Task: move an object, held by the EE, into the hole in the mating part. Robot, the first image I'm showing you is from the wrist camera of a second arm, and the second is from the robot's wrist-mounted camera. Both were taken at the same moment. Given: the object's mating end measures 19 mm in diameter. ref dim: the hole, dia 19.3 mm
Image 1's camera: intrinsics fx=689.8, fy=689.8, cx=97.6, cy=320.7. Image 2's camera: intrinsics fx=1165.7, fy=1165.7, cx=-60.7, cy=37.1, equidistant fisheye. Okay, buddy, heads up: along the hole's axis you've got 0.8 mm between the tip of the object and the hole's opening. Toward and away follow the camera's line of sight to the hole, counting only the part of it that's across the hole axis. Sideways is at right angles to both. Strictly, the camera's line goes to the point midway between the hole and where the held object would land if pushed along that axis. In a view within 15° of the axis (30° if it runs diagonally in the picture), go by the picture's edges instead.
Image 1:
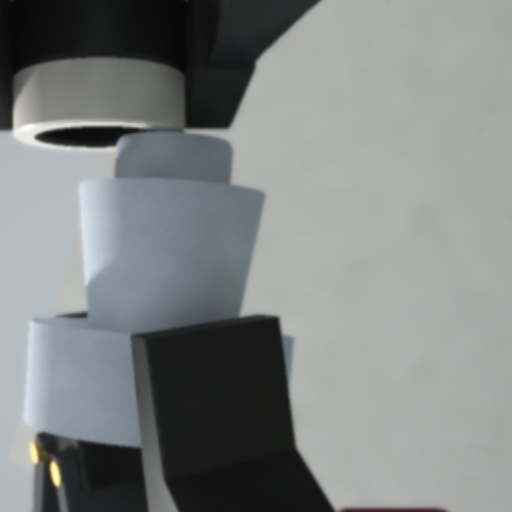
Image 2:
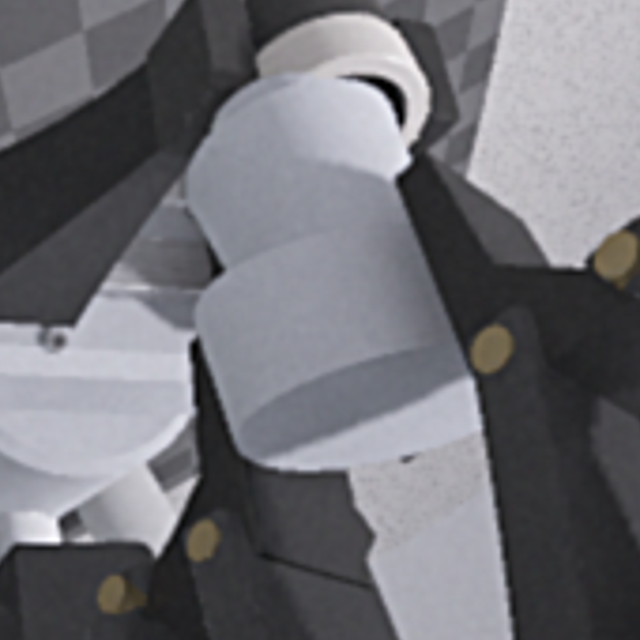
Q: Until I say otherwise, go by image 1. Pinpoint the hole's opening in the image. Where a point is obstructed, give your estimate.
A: [99, 137]
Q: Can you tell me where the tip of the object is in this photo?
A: [174, 142]
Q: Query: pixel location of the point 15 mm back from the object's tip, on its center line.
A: [168, 235]
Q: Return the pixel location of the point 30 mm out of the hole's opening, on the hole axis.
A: [100, 322]
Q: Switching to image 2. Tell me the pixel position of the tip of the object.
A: [272, 119]
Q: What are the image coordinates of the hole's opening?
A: [341, 127]
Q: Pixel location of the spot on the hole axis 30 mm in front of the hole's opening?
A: [414, 291]
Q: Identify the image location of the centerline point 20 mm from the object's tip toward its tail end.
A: [324, 230]
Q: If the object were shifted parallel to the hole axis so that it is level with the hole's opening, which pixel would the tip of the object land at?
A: [271, 115]
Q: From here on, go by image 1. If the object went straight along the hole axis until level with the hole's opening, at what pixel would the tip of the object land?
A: [174, 137]
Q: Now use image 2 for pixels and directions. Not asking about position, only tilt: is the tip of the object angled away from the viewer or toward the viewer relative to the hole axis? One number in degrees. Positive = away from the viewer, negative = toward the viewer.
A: -3
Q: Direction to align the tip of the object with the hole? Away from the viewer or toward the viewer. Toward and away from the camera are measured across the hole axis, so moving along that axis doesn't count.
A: away
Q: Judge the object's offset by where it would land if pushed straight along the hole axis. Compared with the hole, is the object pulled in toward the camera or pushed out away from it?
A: Pulled in
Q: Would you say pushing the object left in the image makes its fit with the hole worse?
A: Yes
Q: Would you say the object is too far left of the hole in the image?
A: Yes
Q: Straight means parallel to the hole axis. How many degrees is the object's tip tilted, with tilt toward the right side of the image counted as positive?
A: -2°
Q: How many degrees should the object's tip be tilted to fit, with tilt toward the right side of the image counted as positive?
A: 2°
